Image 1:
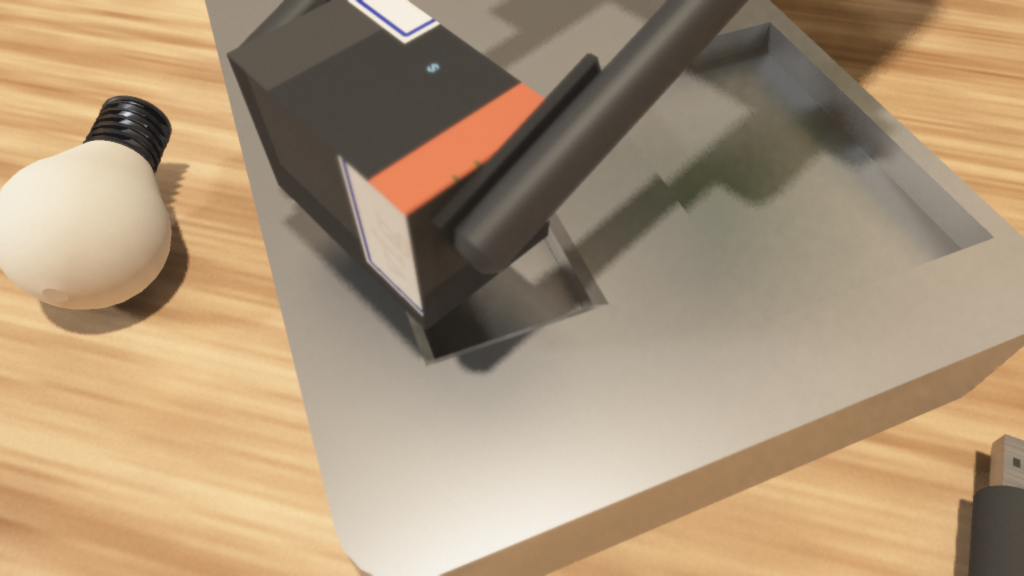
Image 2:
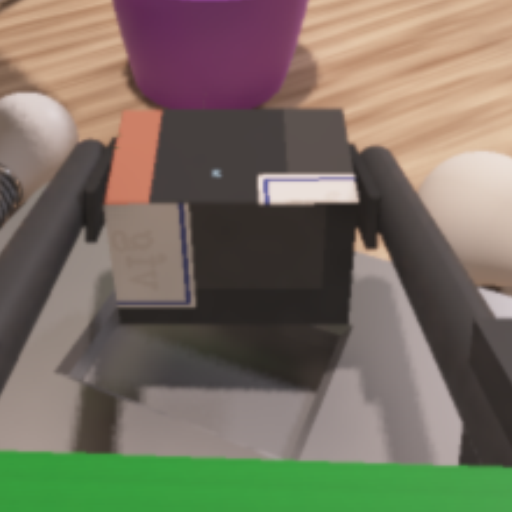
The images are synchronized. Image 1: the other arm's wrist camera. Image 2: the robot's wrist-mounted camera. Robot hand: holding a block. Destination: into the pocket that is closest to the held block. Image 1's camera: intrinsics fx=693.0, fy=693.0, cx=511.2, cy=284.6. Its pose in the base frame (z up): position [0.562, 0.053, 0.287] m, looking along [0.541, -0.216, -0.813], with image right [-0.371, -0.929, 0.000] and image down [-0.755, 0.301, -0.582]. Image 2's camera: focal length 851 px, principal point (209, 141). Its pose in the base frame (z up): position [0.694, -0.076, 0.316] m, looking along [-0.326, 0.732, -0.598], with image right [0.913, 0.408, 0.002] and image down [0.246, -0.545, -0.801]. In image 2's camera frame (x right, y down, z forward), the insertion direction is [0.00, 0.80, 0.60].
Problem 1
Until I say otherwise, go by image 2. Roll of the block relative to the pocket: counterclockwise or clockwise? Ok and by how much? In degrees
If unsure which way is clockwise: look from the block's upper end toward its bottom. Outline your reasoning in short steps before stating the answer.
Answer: Across its bottom, its midline runs from (129, 272) to (341, 271)
Matched to the pocket, that would run from (140, 245) to (337, 301)
So it's rolled about 22° counterclockwise
So: counterclockwise, 22°
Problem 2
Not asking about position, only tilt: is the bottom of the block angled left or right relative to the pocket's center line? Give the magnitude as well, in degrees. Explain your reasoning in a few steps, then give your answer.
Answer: Bottom at (234, 272)
30 mm back along its center line: (231, 154)
If it were straight, that would be at (237, 156)
The difference has a component of 6.7 px left
At about 5.44 px/mm, that's 6.7 / 5.44 = 1.2 mm
Its upper end leans asin(1.2 / 30) = 2° that way, so its bottom points right
So: right, 2°
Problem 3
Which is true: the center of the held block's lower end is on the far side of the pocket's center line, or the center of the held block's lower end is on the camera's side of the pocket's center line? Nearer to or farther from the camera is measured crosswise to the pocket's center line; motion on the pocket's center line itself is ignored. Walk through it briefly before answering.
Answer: Image 2: bottom at (234, 272), pocket at (207, 348)
Image 1: bottom at (410, 210), pocket at (473, 235)
Let g be the gap along the axis, d the offset away from image 2's camera, and s the offset to the right in image 2
s ≈ 5.2 mm
In image 2 it looks 15.2 mm out along the axis: 0.64 g + 0.77 d - 0.02 s = 15.2
In image 1 it looks 5.3 mm out along the axis: 0.64 g - 0.49 d + 0.59 s = 5.3
Solving: g = 11.4 mm, d = 10.4 mm
So: far side
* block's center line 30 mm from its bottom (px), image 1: (389, 82)
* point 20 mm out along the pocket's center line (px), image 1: (468, 163)
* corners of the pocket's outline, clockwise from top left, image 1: (366, 179), (504, 141), (594, 299), (433, 353)
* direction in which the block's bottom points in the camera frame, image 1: [-0.02, 0.55, 0.84]
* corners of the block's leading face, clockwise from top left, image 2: (136, 225), (335, 224), (348, 325), (120, 325)
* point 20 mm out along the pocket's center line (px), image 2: (207, 278)
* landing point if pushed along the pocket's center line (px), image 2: (233, 310)
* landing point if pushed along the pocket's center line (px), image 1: (417, 248)
